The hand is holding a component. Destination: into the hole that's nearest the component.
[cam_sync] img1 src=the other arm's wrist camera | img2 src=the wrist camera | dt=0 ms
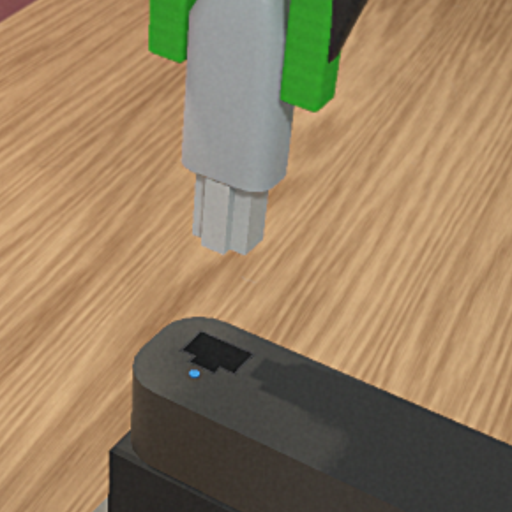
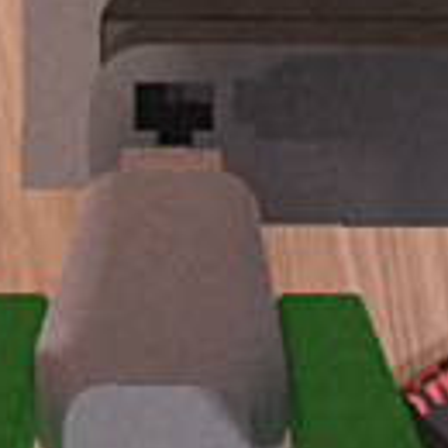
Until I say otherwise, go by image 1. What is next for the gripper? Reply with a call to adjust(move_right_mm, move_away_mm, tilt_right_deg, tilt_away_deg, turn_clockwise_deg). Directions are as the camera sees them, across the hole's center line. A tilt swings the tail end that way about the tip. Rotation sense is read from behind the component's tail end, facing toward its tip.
adjust(-0.1, 0.3, 0, 0, 0)
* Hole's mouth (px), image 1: (217,352)
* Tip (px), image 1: (227,237)
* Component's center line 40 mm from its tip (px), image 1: (244,40)
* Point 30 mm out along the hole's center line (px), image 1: (227,229)
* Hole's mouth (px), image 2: (174,107)
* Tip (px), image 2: (172,175)
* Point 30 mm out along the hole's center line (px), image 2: (170,178)
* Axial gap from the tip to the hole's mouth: 28 mm
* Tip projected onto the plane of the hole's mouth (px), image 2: (175,108)
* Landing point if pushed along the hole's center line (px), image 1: (217,353)
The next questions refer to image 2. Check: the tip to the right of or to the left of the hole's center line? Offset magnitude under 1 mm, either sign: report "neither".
neither
